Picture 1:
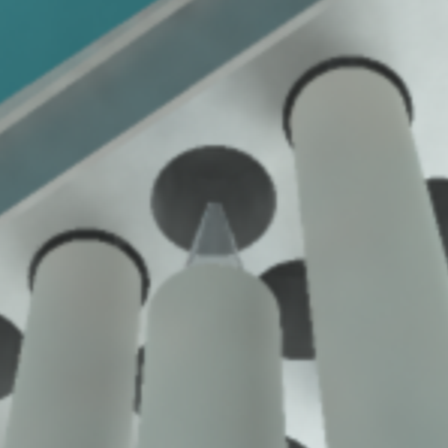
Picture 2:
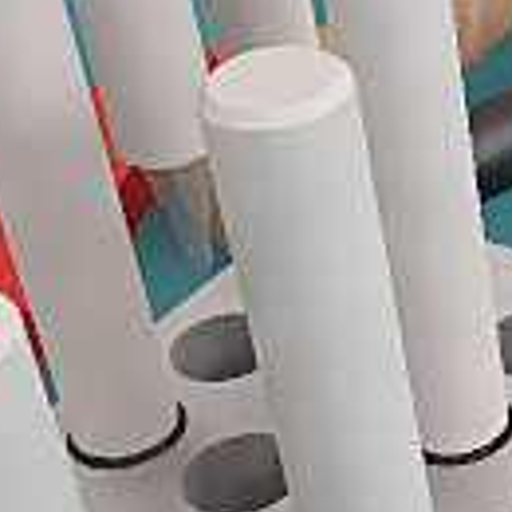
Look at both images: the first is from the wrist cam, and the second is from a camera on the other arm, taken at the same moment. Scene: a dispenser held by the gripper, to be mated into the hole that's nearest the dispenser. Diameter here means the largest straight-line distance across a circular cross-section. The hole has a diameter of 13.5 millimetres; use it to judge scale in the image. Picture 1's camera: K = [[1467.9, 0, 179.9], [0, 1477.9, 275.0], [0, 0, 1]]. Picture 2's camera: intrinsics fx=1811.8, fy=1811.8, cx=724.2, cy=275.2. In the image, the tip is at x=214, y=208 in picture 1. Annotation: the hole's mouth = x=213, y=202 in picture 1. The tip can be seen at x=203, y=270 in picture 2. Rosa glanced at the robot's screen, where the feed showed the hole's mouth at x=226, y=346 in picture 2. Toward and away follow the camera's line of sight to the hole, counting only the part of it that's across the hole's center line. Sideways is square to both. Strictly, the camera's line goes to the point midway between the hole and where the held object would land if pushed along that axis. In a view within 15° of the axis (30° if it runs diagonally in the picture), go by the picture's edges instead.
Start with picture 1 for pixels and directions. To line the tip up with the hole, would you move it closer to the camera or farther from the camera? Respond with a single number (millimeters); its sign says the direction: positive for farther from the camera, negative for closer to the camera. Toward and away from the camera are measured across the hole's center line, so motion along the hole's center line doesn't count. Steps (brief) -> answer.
Picture 1: tip at x=214, y=208, hole at x=213, y=202
Picture 2: tip at x=203, y=270, hole at x=226, y=346
Let g be the gap along the axis, d the offset away from picture 1's camera, and s the offset to the right in picture 1
s ≈ 0.1 mm
In picture 1 it looks 0.7 mm out along the axis: 0.48 g + 0.88 d = 0.7
In picture 2 it looks 9.5 mm out along the axis: 0.81 g - 0.58 d + 0.06 s = 9.5
Solving: g = 8.8 mm, d = -4.0 mm
Final answer: 4.0
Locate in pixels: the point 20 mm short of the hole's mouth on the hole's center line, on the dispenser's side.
x=214, y=304
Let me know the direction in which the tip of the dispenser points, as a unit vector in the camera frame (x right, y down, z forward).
[0.03, -0.56, 0.83]
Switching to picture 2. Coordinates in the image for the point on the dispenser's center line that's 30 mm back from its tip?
x=146, y=53
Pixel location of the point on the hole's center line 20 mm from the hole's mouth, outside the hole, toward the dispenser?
x=191, y=208
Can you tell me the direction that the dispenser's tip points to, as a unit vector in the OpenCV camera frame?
[0.03, 0.79, 0.62]
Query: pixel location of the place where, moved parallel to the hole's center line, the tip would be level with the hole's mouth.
x=218, y=328
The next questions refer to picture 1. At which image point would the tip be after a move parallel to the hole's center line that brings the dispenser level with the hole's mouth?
x=214, y=167
